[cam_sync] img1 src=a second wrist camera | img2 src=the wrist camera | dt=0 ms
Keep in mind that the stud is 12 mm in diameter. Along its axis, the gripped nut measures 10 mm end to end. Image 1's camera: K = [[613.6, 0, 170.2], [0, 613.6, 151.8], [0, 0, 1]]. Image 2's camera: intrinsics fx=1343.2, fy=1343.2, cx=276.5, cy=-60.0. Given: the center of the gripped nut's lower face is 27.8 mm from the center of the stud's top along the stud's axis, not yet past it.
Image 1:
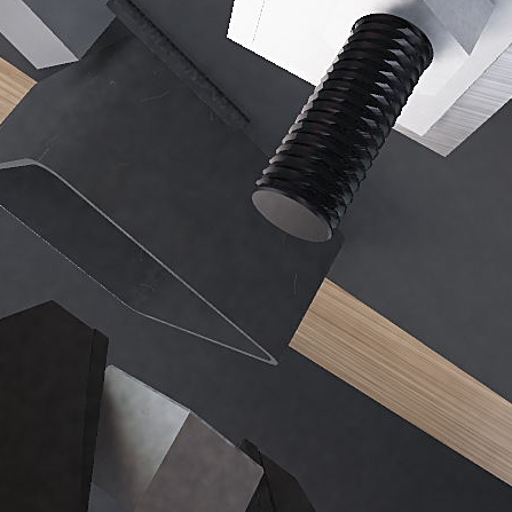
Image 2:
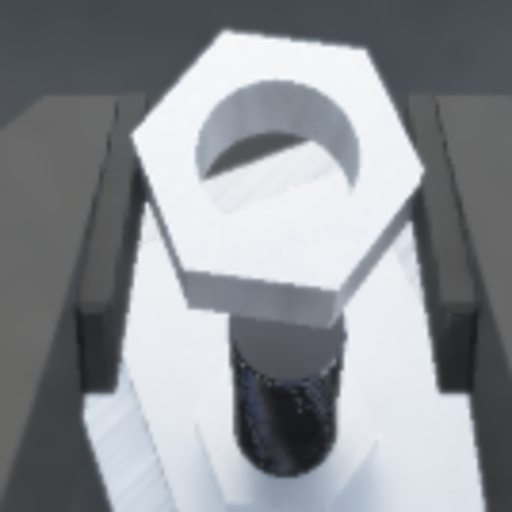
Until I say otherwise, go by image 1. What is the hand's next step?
Tilt the gripped nut's tail end 4.8° away from the camera, pivoting on its leading end. Shift the gripped nut 0.001 m left. Then guide it straight on.
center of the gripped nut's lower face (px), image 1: (180, 419)
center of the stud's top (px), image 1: (289, 216)
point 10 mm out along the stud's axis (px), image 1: (250, 281)
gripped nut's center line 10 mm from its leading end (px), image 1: (131, 505)
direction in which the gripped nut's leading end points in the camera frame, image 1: [0.53, -0.73, 0.43]
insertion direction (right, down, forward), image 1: [0.54, -0.76, 0.36]
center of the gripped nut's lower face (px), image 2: (275, 202)
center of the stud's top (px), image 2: (287, 325)
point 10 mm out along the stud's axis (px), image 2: (288, 286)
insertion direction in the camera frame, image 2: [0.00, 0.59, 0.81]
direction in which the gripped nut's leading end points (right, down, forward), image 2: [-0.02, 0.52, 0.85]
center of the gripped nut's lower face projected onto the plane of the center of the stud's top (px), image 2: (275, 325)
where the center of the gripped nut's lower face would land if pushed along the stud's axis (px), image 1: (295, 222)
